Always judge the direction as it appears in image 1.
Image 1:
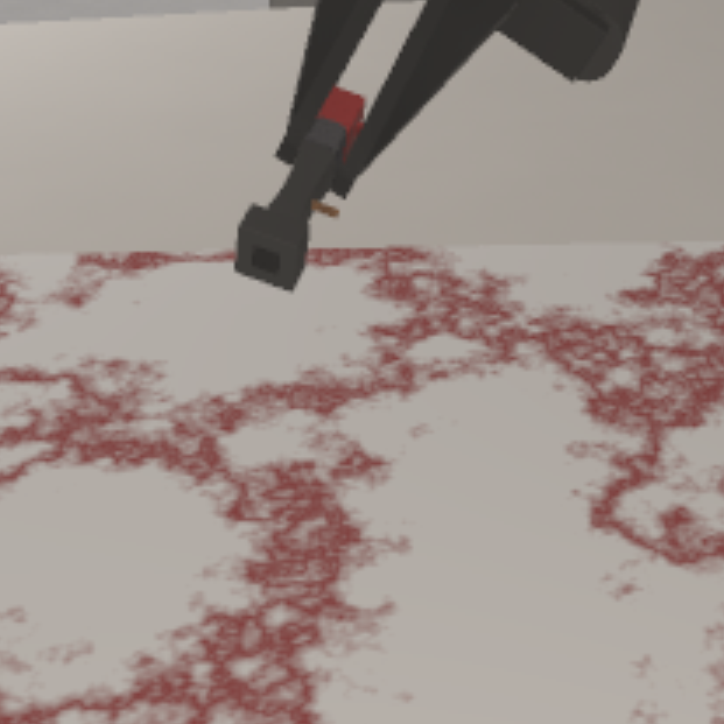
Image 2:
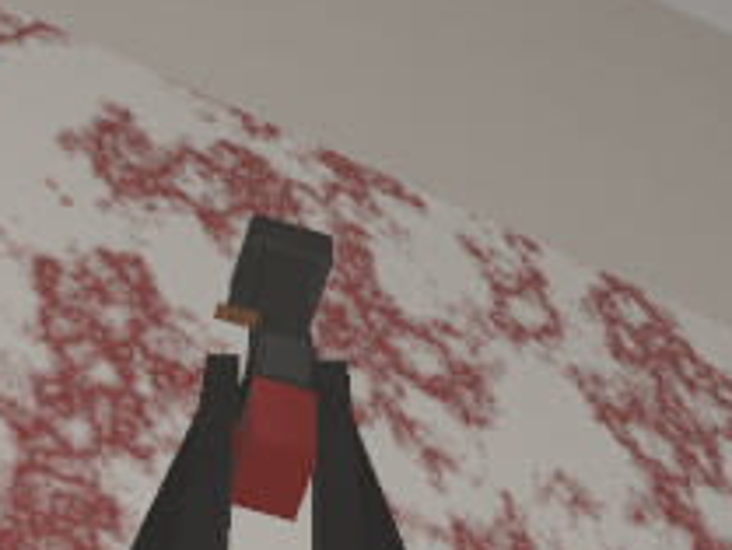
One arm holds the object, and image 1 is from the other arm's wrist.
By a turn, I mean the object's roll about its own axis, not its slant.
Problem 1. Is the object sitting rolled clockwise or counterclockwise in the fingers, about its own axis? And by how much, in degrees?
15 degrees counterclockwise

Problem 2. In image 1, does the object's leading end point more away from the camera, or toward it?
Toward

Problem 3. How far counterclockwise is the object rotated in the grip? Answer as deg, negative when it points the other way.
+15
